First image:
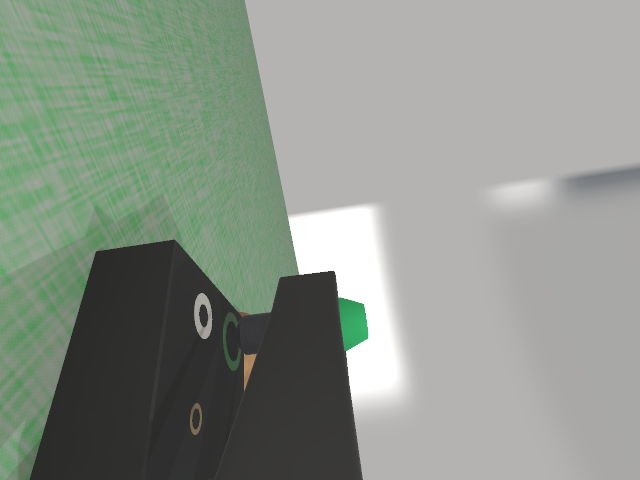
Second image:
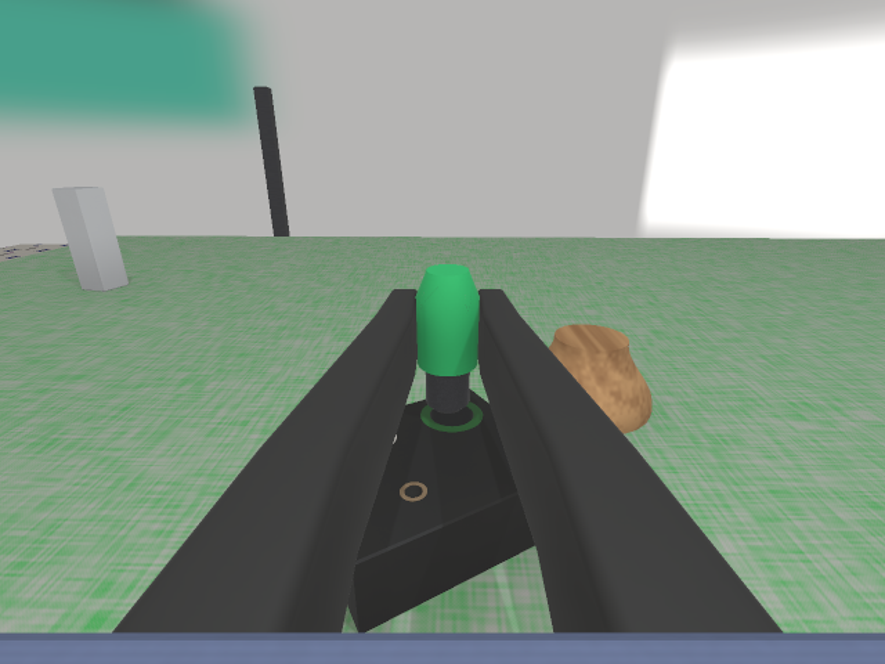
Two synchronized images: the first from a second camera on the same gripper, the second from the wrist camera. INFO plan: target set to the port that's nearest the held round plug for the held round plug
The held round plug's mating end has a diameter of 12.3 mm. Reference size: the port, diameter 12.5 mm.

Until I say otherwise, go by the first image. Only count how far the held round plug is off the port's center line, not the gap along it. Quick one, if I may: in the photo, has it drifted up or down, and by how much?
Up, 1.3 mm

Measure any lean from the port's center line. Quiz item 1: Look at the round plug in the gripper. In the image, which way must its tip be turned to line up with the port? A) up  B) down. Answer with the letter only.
B

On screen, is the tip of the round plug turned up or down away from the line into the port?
up

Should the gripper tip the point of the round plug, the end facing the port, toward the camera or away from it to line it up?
Toward the camera

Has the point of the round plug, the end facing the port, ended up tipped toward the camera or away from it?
Away from it

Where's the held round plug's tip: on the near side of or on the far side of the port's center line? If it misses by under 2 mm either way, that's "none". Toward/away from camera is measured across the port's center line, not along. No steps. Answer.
none

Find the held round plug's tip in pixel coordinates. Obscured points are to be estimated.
(240, 335)

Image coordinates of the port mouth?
(232, 340)

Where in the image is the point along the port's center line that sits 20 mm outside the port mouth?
(294, 331)

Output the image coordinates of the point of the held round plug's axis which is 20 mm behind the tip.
(302, 328)

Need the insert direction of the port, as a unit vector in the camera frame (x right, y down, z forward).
[-0.99, 0.15, 0.00]

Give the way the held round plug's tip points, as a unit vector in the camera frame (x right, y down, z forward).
[-0.99, 0.13, 0.04]

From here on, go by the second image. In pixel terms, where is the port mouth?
(451, 414)

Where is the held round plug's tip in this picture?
(447, 405)

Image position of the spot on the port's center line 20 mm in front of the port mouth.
(452, 350)

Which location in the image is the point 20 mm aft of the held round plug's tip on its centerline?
(447, 341)

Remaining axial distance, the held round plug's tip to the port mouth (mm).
2.8 mm

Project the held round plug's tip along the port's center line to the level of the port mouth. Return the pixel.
(447, 413)

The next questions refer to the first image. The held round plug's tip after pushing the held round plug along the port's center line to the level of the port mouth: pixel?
(231, 336)
